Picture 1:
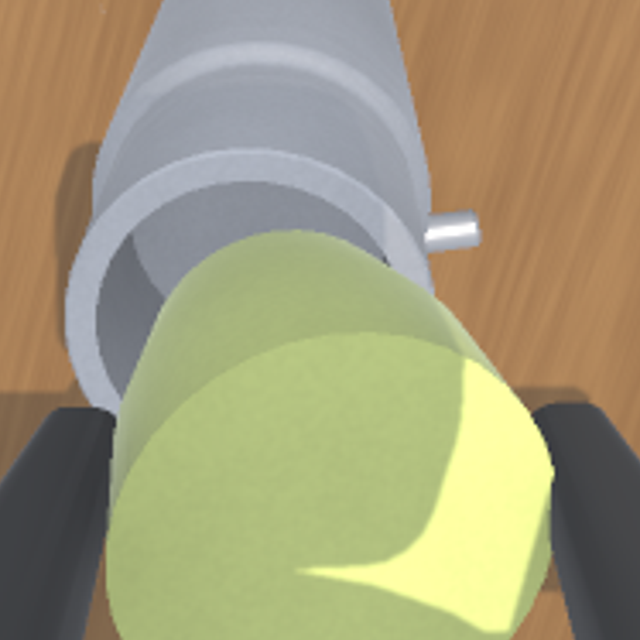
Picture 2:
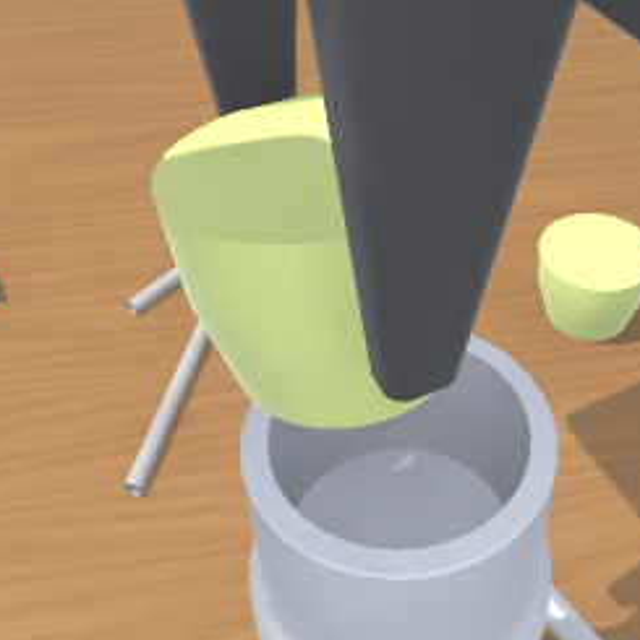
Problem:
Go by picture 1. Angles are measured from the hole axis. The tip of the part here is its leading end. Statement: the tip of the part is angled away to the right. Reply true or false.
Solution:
false

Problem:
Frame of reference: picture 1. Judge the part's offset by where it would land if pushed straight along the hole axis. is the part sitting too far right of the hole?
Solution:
yes

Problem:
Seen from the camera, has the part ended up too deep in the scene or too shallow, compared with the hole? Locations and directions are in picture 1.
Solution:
Too shallow

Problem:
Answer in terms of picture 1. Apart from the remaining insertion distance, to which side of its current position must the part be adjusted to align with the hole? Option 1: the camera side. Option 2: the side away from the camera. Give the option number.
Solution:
2

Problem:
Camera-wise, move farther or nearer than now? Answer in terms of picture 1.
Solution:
Farther
